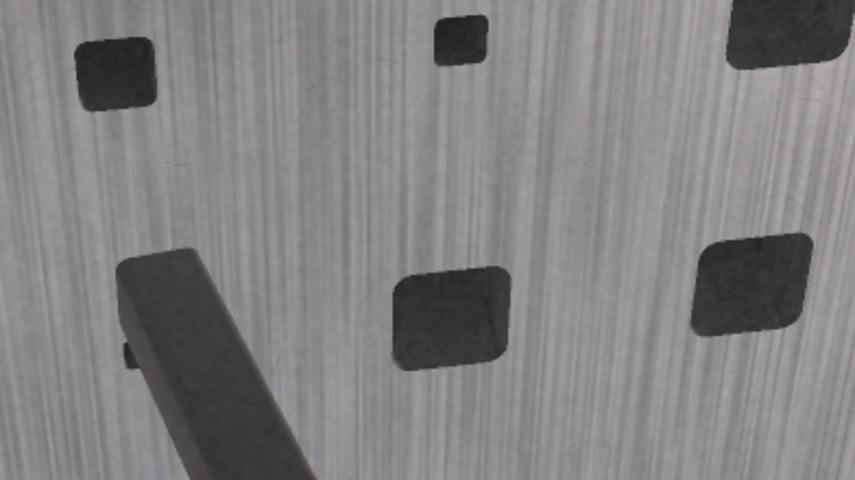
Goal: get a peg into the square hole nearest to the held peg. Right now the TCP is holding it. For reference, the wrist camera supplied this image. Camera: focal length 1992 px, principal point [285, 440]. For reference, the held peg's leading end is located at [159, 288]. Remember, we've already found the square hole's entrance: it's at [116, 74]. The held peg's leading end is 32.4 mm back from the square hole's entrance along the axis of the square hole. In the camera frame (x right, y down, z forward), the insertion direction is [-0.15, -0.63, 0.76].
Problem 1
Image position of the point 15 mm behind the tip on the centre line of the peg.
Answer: [204, 382]
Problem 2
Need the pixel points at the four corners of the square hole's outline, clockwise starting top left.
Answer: [72, 42], [153, 35], [158, 105], [80, 113]
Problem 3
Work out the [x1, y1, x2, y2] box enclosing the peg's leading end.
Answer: [114, 245, 201, 331]
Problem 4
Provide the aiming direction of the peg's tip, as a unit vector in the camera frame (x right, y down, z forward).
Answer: [-0.31, -0.61, 0.73]
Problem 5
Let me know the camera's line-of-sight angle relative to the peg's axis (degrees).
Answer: 38
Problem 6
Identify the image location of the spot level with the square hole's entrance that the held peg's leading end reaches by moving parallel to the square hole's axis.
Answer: [127, 112]
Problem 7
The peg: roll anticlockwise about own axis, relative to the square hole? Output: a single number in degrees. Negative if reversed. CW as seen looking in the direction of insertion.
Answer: -1
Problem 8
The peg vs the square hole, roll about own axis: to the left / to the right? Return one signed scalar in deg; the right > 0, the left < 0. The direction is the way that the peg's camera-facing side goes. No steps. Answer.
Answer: 1
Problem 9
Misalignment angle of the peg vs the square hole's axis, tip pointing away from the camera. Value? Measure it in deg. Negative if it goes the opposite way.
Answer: -1
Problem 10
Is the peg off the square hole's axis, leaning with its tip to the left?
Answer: Yes
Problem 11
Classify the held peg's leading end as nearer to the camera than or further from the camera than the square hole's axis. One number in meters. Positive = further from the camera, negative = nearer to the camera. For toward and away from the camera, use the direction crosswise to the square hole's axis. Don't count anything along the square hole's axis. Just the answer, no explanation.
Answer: 0.005
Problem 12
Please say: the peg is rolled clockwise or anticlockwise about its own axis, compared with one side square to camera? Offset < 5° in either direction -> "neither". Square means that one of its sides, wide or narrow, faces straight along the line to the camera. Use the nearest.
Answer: Clockwise
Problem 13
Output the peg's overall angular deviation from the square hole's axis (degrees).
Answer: 10
